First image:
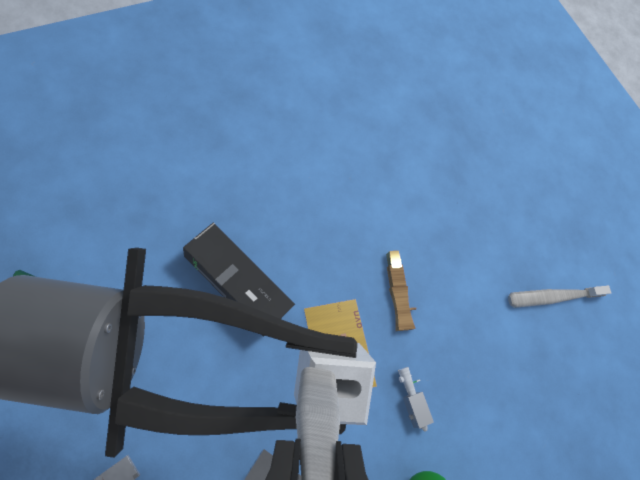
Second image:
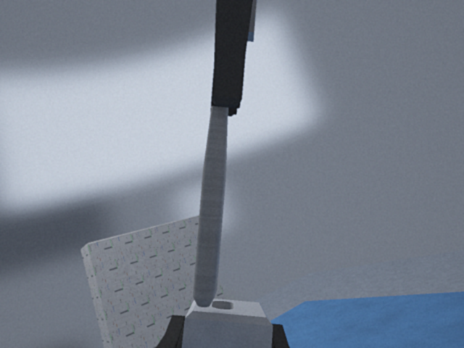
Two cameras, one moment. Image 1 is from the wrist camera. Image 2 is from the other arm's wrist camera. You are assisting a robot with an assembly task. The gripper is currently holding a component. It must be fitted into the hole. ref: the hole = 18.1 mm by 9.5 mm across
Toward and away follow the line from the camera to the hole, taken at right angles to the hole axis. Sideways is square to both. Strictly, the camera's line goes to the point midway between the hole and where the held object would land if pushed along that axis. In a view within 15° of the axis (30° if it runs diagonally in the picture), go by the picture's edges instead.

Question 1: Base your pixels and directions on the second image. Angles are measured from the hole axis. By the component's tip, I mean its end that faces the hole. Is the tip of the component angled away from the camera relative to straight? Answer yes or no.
yes

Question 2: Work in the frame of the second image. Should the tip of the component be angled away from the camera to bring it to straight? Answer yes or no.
no

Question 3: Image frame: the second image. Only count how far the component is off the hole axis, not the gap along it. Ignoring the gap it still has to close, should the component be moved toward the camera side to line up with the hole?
No

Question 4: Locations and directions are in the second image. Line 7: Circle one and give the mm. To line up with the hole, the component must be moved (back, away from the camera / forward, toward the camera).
Back, away from the camera, 15 mm

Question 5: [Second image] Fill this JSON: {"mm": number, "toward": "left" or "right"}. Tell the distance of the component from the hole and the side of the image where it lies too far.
{"mm": 8, "toward": "left"}

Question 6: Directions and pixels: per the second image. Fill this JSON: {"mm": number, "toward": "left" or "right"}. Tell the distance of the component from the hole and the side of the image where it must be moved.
{"mm": 8, "toward": "right"}

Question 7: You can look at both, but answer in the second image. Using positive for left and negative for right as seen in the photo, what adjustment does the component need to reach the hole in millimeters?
-8 mm

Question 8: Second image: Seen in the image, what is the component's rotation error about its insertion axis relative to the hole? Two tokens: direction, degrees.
clockwise 3

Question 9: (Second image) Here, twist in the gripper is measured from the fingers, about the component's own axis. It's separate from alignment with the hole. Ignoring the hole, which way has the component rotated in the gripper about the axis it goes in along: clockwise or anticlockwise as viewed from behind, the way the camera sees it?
clockwise

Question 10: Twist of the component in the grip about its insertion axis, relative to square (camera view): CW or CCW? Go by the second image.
CW

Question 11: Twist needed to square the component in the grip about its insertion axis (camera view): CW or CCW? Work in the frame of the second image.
CCW
